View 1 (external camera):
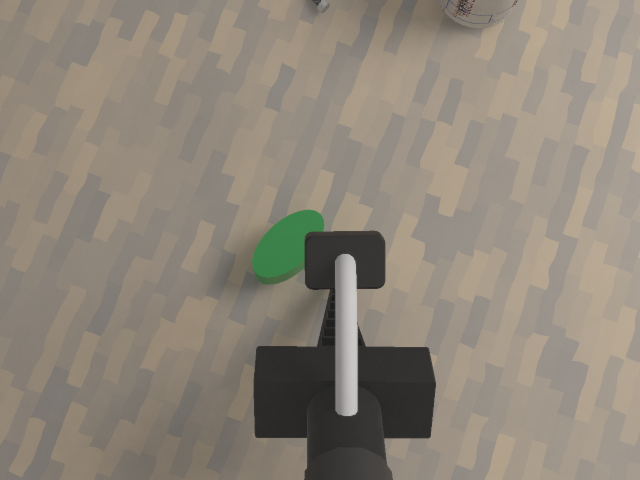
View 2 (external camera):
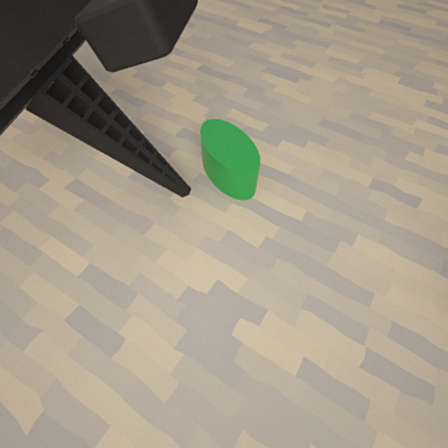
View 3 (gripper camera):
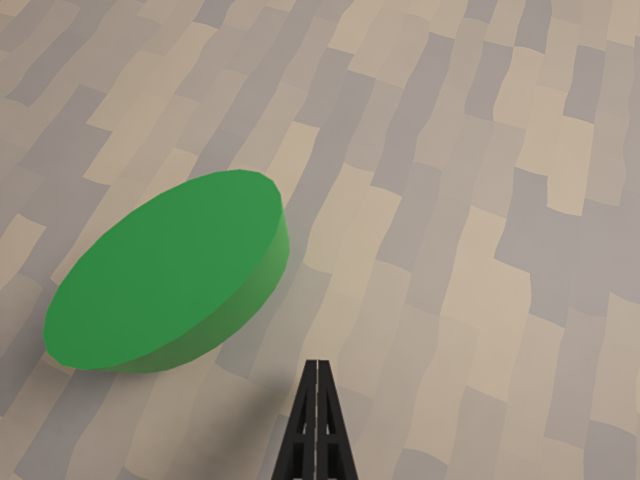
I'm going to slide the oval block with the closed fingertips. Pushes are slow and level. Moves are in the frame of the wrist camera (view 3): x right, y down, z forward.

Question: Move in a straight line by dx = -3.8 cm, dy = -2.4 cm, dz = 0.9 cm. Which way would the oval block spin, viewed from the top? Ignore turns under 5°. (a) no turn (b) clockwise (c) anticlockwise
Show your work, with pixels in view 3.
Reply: The push goes from [317, 371] to [198, 285].
In view 3, it goes mostly left.
The center of mass is at [190, 276]. Projected to the push's height, it's at [196, 281].
The push's line passes through the center of mass.
Pushing left, through the center of mass, slides it with almost no turn.
Answer: a

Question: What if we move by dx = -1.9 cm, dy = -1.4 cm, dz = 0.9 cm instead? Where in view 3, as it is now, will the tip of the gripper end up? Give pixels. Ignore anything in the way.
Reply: [259, 316]

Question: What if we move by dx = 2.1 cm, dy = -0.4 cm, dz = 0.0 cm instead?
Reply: [387, 357]

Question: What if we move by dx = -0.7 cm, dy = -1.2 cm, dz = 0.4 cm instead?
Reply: [294, 327]
